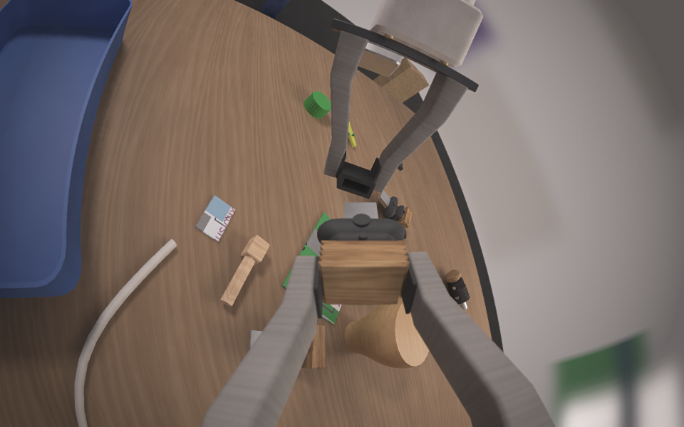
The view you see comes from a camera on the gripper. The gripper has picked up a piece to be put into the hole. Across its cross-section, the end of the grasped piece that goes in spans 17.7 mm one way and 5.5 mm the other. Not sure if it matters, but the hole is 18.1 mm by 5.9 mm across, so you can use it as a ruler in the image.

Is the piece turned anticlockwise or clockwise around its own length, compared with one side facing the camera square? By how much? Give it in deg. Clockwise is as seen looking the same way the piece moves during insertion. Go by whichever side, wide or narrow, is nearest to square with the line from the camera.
3° clockwise
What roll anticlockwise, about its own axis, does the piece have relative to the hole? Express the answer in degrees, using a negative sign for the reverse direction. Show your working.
Across its leading end, its midline runs from (345,206) to (375,206)
Matched to the hole, that would run from (346,201) to (373,210)
So it's rolled about 22° anticlockwise
Answer: 22
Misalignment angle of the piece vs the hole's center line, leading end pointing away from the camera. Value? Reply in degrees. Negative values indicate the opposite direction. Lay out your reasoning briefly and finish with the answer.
Leading end at (360,206)
50 mm back along its center line: (362,276)
If it were straight, that would be at (371,265)
The difference has a component of 10.0 px further from the camera
At about 1.8 px/mm, that's 10.0 / 1.8 = 5.6 mm
Its rear end leans asin(5.6 / 50) = 6° that way, so its leading end points nearer to the camera
Answer: -6
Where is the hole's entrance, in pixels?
(356,186)
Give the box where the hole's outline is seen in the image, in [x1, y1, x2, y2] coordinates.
[341, 178, 370, 194]
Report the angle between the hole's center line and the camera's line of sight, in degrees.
24
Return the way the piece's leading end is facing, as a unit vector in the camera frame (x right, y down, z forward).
[0.03, -0.60, 0.80]
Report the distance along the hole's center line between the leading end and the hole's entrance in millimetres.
28.0 mm
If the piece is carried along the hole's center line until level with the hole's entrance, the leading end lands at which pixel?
(356,186)
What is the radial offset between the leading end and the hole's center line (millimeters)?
0.0
